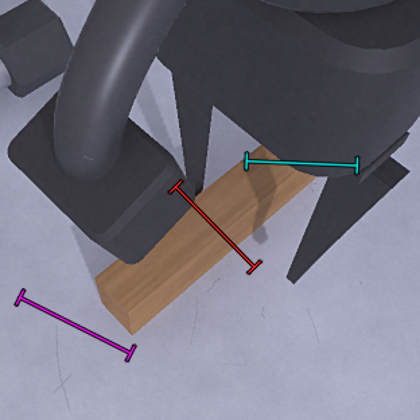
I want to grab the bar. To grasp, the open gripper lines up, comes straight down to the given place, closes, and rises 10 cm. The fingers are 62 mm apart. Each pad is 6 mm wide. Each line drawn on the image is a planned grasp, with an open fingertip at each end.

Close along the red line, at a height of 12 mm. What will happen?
It's held firmly, and lifts cleanly.
